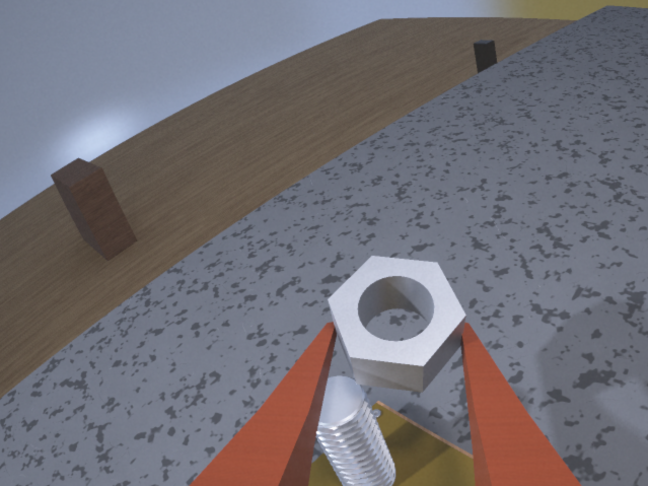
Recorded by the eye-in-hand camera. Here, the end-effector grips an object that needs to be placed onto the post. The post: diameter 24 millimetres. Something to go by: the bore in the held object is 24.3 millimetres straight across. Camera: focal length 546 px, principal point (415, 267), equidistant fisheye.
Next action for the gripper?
Swing the object's tail end 4° to the left and 20° away from the viewer, pivoting on its leading end. Shift the object 29 mm to the left and 4 mm toward the viewer. Then guide it straight on.
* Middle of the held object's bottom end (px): (397, 338)
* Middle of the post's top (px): (332, 398)
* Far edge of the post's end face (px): (326, 378)
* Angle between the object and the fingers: 60°
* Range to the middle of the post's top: 19.6 cm
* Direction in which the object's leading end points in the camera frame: [0.00, 0.59, 0.81]
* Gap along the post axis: 13 mm
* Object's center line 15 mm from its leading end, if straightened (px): (388, 306)
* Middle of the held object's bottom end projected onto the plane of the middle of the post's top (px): (405, 363)
